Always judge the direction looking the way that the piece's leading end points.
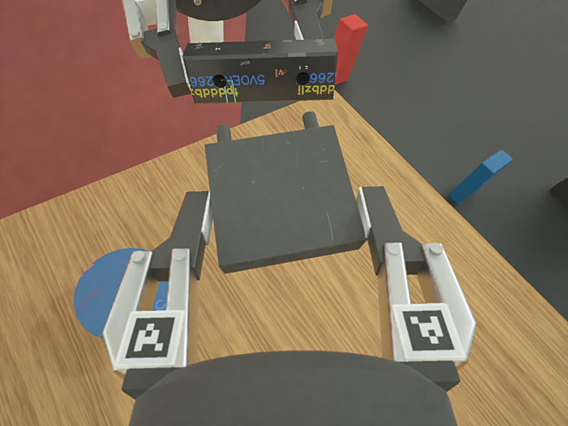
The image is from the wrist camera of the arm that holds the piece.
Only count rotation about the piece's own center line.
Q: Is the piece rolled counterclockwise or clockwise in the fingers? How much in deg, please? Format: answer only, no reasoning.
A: clockwise, 2°
